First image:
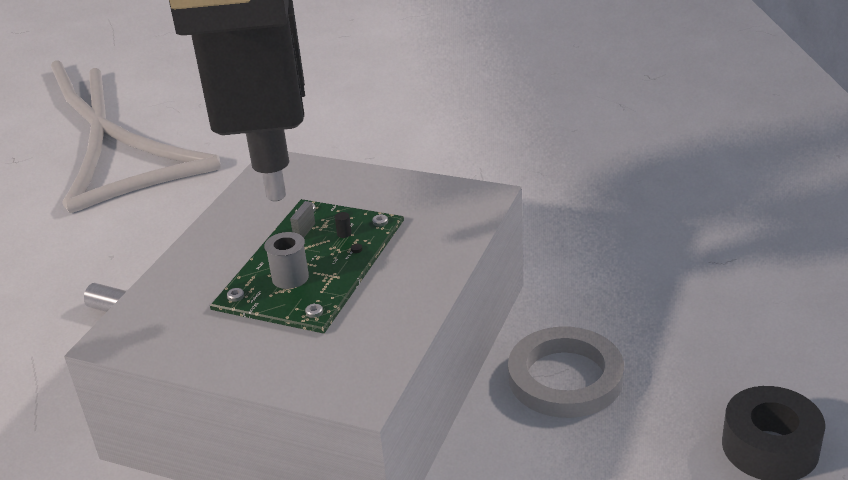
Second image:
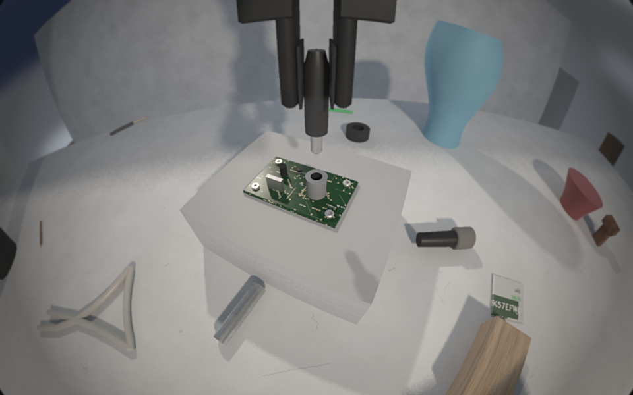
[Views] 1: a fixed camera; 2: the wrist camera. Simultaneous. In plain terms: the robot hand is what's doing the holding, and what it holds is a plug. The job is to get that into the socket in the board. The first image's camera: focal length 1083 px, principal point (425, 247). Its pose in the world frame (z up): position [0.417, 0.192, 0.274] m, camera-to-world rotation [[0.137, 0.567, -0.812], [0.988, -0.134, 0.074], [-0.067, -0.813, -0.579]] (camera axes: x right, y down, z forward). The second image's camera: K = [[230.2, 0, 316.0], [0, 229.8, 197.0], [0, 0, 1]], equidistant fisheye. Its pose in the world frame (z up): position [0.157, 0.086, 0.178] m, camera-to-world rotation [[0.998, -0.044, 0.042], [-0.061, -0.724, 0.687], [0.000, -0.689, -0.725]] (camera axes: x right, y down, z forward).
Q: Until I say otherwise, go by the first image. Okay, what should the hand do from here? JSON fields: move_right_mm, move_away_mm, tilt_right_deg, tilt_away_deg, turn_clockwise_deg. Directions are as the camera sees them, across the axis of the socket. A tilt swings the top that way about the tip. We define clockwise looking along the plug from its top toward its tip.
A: {"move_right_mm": 0.0, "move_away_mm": 0.0, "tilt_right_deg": 0, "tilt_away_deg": 0, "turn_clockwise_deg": 0}
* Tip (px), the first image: (276, 197)
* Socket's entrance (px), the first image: (284, 243)
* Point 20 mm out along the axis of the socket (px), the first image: (274, 183)
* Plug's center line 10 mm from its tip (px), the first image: (271, 166)
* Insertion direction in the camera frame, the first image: [0.07, 0.81, 0.58]
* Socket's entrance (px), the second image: (316, 176)
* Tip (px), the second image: (316, 151)
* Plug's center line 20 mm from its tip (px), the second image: (316, 113)
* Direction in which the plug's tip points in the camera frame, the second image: [0.00, 0.69, 0.73]
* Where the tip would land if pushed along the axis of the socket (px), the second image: (316, 176)
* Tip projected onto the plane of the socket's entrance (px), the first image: (284, 243)
